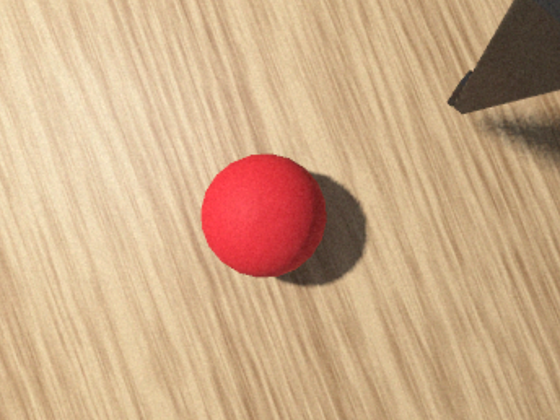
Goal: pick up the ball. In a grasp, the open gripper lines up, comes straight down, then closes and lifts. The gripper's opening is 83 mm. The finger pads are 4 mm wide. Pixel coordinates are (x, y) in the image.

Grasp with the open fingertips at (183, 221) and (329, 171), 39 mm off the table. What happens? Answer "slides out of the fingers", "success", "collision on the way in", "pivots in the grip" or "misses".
success
